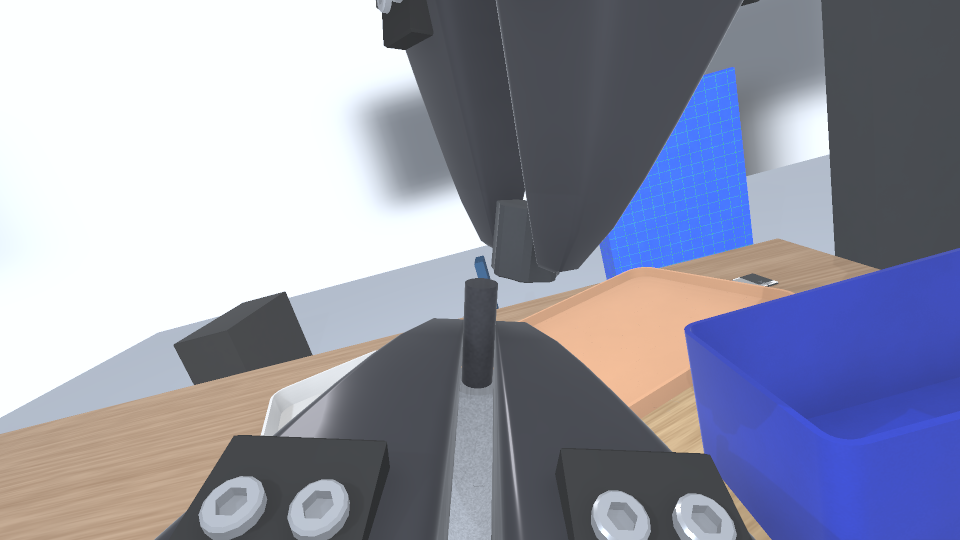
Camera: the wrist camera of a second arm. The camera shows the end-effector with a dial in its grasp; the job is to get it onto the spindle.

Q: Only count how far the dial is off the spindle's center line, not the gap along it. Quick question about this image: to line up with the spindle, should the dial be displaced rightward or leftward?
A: It should be displaced leftward.
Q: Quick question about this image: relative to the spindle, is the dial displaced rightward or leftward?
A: It's displaced rightward.
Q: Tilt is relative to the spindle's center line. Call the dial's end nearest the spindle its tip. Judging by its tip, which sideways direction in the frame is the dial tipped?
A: Left
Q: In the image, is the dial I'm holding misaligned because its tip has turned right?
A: No
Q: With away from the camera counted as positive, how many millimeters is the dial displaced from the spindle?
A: 6 mm
